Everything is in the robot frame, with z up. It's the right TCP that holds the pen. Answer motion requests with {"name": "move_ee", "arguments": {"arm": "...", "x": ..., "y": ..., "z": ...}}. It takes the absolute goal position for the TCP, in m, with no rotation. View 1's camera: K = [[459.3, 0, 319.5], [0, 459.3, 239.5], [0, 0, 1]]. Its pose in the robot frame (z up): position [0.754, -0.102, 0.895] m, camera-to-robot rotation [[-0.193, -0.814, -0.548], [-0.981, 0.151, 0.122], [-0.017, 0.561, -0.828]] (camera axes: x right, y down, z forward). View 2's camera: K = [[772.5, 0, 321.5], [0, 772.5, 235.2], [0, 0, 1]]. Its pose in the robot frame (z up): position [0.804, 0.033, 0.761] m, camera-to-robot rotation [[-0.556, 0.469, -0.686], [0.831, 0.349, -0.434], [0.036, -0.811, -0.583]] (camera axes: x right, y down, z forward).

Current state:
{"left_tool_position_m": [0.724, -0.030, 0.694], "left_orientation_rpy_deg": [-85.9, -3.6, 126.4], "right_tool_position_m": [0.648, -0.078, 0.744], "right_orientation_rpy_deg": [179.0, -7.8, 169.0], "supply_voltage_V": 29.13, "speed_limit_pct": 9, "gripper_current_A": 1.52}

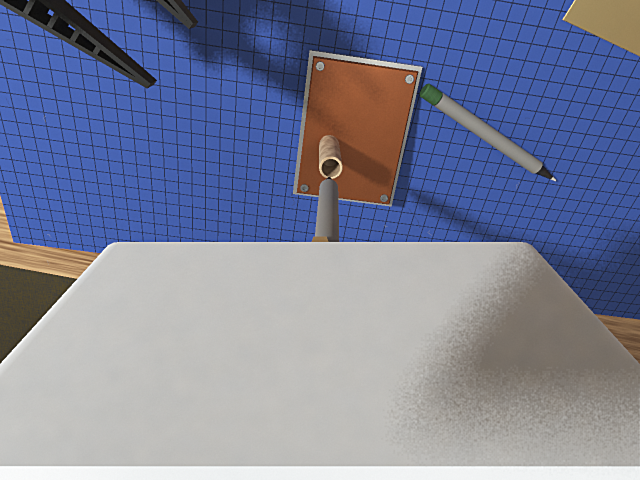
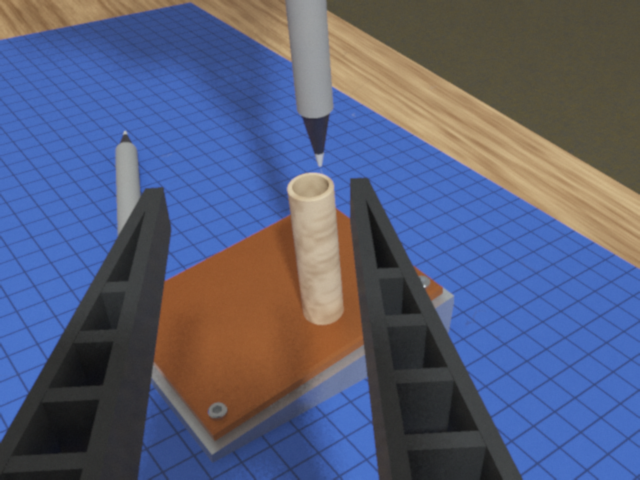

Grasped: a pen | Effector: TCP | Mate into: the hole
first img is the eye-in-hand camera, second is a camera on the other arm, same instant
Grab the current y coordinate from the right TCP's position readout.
-0.078 m
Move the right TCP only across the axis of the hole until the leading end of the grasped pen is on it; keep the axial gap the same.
{"name": "move_ee", "arguments": {"arm": "right", "x": 0.651, "y": -0.080, "z": 0.743}}
